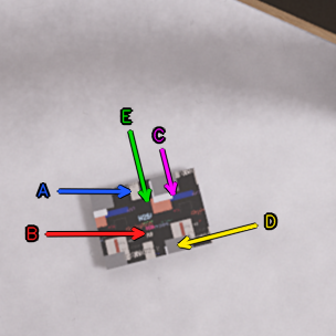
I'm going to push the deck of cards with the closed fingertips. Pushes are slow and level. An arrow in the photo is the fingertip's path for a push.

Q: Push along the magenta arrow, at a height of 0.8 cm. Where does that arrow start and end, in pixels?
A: From (162, 150) to (173, 193)

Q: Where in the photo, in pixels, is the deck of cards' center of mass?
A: (151, 218)

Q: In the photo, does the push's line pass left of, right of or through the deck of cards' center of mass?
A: Right of it

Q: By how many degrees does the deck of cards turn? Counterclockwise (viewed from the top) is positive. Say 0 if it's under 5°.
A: -14
